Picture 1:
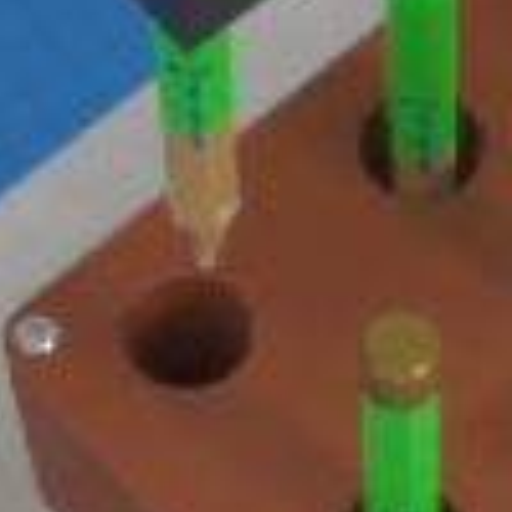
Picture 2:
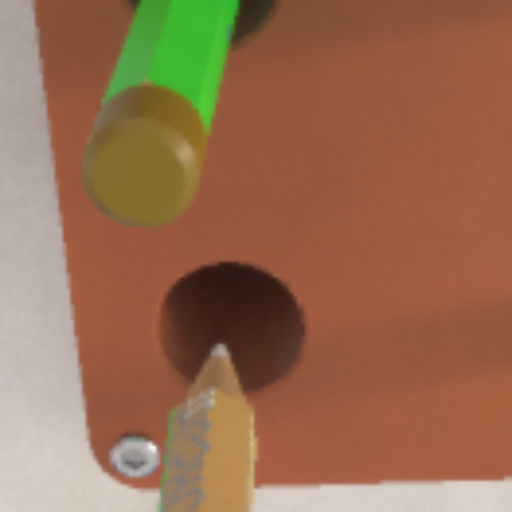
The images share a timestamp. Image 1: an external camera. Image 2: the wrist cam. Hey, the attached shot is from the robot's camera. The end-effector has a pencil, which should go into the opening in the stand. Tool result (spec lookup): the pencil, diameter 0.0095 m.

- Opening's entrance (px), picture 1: x=188, y=329
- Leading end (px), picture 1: x=207, y=266
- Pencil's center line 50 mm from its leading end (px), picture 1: x=193, y=77
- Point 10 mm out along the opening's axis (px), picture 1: x=183, y=295
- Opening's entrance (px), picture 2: x=230, y=331
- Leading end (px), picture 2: x=220, y=347
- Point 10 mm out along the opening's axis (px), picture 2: x=224, y=371
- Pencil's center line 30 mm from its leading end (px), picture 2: x=208, y=486
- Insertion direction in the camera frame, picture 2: [0.00, -0.49, 0.87]
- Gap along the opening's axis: 12.7 mm
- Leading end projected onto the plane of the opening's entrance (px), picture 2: x=228, y=298
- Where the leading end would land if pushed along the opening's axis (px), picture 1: x=212, y=311
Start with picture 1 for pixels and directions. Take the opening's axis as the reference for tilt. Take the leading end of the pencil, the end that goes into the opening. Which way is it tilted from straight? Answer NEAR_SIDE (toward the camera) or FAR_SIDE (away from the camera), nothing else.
FAR_SIDE
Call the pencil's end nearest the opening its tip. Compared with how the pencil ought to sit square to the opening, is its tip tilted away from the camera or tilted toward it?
Away from the camera
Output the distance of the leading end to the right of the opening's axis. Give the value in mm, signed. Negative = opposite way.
3.6
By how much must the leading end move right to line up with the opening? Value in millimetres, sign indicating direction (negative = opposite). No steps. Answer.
-3.6
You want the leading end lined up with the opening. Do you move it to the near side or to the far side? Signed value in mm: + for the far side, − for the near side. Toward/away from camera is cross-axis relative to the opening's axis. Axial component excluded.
-2.3
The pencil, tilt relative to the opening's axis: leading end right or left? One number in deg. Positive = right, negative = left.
-1
